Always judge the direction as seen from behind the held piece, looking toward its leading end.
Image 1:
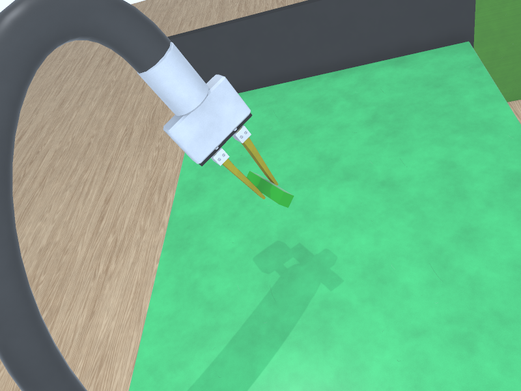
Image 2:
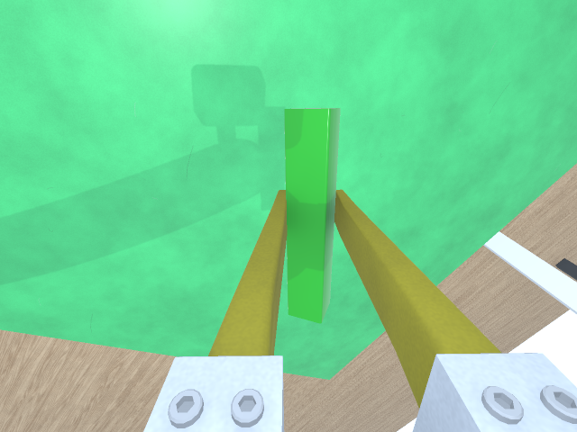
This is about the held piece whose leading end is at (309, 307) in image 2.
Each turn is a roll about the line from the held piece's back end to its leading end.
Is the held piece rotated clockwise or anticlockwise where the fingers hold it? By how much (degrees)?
23° clockwise

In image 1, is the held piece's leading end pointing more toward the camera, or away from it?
toward

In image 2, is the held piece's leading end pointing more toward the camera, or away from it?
away
